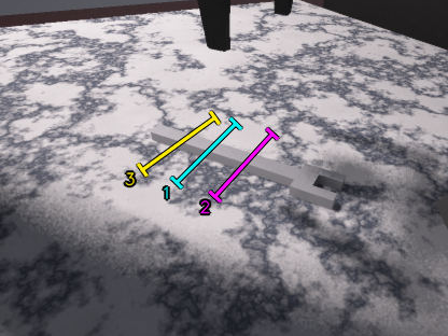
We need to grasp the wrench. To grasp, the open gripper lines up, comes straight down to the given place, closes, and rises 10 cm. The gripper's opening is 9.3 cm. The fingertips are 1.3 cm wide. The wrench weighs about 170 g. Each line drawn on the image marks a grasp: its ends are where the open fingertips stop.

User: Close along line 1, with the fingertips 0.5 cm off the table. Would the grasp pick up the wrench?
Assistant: Yes.
